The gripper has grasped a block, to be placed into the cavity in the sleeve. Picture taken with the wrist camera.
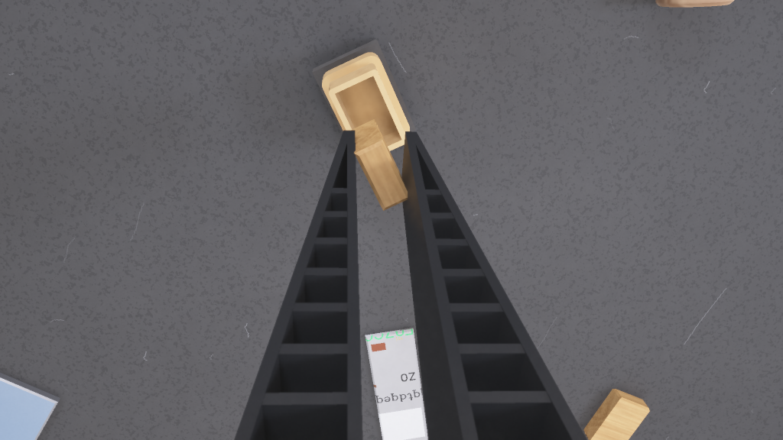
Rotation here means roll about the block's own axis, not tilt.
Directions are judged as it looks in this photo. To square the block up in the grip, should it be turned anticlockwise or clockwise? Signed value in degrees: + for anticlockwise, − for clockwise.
-27

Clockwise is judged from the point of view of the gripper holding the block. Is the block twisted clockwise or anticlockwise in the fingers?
Anticlockwise

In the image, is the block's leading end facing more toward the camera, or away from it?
Away
